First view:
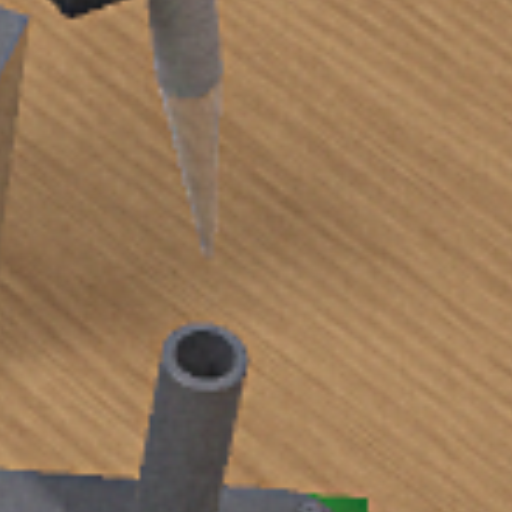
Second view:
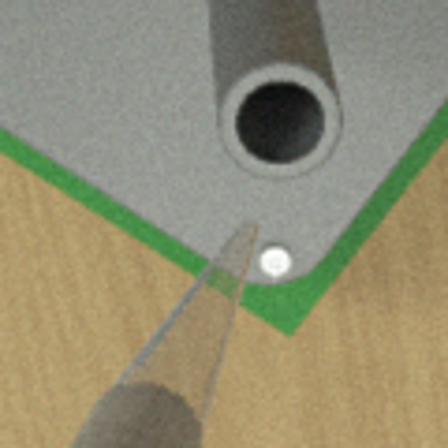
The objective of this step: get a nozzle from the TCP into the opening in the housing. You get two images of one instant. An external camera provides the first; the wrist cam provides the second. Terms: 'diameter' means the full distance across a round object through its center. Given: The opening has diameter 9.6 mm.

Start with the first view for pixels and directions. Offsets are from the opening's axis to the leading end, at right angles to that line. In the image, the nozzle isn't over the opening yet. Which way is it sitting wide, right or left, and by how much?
Left, 2 mm
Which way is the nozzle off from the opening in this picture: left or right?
left
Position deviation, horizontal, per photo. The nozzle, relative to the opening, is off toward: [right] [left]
Left
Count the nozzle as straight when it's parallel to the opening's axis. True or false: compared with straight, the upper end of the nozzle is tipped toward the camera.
True
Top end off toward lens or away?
toward
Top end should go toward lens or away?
away
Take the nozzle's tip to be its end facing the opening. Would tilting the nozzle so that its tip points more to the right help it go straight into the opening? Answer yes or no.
no
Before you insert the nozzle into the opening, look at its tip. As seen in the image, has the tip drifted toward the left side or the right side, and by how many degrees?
The right side, 9 degrees
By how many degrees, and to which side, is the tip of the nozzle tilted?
9° to the right
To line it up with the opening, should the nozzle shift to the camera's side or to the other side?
the other side
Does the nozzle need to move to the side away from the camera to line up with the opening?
Yes
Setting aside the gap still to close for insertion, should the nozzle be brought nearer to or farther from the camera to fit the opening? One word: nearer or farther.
farther
